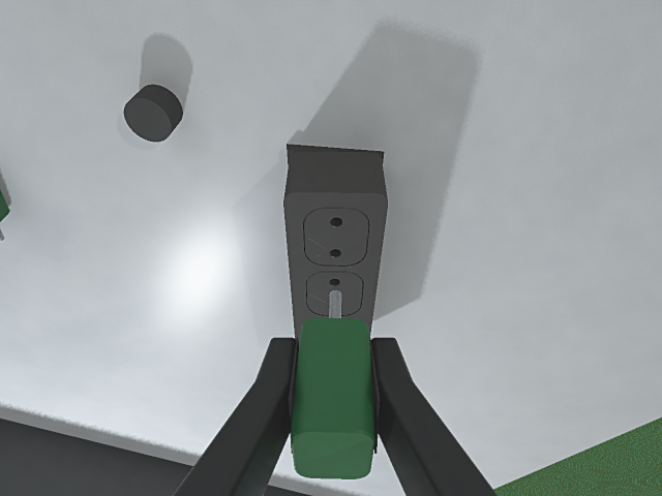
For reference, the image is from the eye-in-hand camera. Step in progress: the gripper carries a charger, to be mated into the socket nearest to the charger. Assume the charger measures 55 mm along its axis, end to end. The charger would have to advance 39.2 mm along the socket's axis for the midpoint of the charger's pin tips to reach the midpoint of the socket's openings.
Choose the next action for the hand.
Swing the charger's tail end 3.7° further from the camera, pivoting on its tip. Move the charger 0.8 mm nearer to the camera. Then slide it straight in.
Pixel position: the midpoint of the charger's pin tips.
[335, 310]
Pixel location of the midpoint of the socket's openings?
[336, 238]
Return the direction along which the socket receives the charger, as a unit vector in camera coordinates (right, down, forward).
[0.01, -0.70, 0.71]
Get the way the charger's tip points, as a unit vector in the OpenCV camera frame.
[0.02, -0.65, 0.76]
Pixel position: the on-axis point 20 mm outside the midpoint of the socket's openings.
[336, 271]
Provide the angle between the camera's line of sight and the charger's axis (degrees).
49.1°
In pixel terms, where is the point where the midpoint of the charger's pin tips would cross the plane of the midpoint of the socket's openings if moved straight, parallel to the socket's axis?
[335, 240]
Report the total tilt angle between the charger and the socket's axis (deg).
3.8°
